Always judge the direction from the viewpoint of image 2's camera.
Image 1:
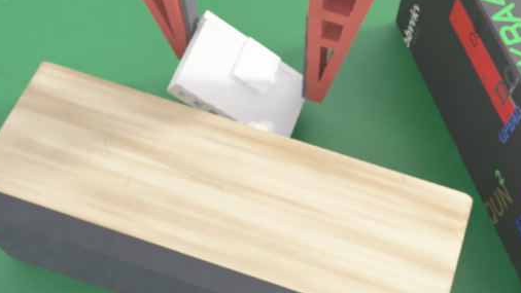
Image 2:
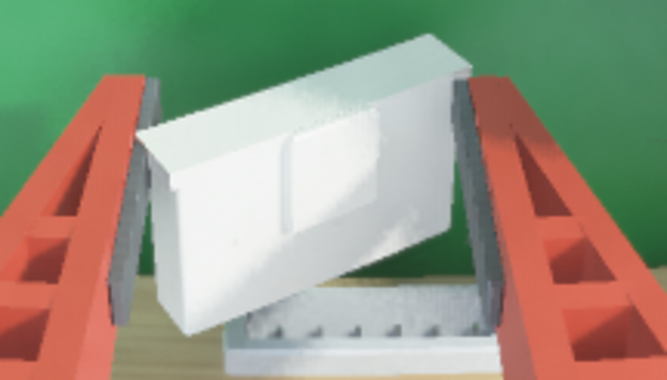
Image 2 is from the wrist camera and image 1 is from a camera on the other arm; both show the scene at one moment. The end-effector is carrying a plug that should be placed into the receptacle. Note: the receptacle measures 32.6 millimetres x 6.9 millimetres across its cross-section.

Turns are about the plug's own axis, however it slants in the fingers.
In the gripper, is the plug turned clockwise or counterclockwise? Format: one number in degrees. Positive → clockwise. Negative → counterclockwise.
-32
